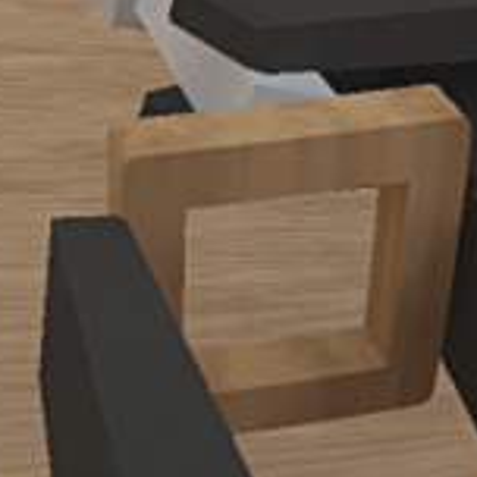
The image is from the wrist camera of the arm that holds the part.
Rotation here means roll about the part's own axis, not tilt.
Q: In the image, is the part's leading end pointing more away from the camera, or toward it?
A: Away
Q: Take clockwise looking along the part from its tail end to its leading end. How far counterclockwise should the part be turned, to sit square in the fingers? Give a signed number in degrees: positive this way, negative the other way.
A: -5
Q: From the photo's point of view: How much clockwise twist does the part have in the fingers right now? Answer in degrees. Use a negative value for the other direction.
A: -5
